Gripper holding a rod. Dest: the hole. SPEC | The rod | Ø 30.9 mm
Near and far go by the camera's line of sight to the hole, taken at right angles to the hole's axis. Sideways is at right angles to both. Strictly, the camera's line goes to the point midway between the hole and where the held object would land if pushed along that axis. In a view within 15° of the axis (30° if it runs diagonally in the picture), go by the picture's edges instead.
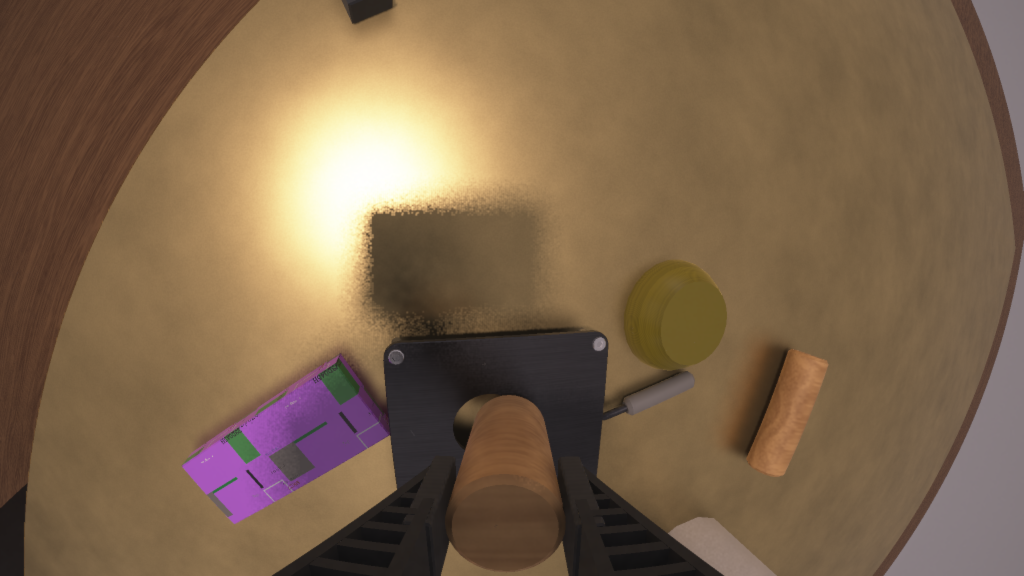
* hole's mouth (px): (488, 426)
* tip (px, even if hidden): (509, 427)
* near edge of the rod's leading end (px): (497, 400)
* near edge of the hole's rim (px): (474, 397)
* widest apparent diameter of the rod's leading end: 62 px
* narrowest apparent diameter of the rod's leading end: 57 px
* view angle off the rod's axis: 18.6 deg
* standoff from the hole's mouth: 4 mm
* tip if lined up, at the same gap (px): (490, 430)
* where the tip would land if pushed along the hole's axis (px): (507, 423)
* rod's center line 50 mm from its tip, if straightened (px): (545, 493)
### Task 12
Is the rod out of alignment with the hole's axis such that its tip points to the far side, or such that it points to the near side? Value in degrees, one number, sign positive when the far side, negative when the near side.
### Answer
14.4
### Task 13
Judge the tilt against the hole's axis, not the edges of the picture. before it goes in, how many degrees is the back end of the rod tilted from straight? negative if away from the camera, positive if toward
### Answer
+14.4°
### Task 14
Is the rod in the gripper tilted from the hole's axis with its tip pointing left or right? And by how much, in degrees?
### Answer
right, 9.8 deg
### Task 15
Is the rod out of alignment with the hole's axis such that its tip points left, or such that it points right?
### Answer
right
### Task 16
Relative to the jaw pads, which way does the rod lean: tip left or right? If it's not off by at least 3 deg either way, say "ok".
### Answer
ok
